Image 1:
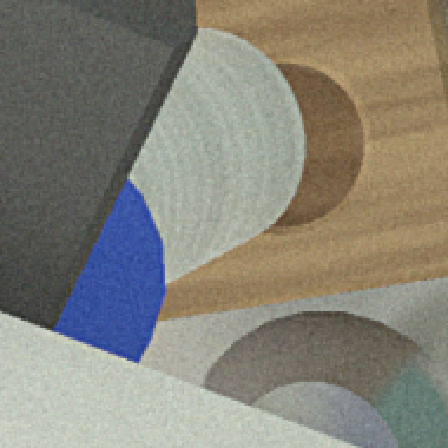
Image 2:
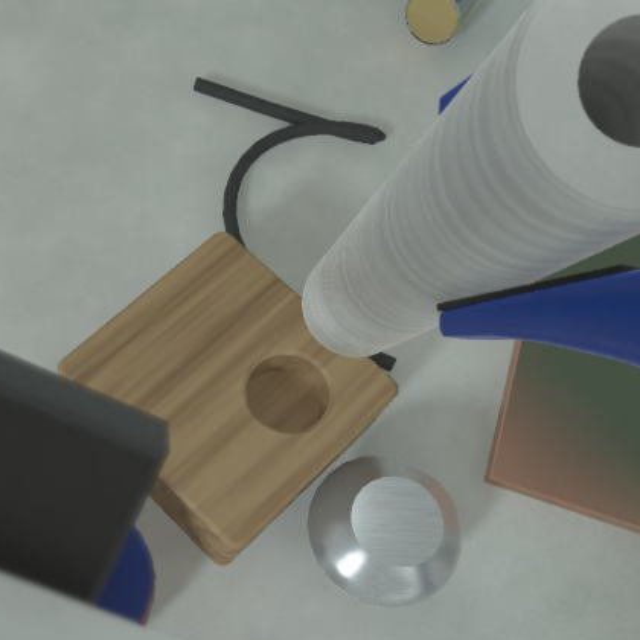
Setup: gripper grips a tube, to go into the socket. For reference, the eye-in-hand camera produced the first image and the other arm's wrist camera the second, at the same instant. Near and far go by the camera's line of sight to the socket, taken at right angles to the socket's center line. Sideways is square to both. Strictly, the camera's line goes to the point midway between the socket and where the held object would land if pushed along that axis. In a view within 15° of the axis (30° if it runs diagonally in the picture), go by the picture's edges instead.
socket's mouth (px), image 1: [280, 143]
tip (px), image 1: [202, 137]
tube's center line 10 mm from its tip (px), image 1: [164, 151]
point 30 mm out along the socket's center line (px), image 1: [236, 127]
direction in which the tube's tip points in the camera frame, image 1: [0.48, -0.11, 0.87]
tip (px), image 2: [357, 302]
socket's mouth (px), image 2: [288, 390]
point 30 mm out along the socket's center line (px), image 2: [309, 350]
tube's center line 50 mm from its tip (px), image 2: [431, 245]
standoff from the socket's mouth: 60.3 mm
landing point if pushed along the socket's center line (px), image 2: [304, 394]
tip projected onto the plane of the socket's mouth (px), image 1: [300, 167]

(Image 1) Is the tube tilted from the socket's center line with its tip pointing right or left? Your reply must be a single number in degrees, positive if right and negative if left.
11.9

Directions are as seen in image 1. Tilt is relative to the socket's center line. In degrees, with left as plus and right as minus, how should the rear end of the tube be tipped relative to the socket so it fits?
-11.9°

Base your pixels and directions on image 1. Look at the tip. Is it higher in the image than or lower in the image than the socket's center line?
lower

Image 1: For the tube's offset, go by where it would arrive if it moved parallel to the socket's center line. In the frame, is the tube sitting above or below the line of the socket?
Below

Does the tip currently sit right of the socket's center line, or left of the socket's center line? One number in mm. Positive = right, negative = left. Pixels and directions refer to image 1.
3.4

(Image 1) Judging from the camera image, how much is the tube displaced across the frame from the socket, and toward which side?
3.4 mm toward the right

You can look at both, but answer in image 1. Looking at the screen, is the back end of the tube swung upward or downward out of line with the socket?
downward
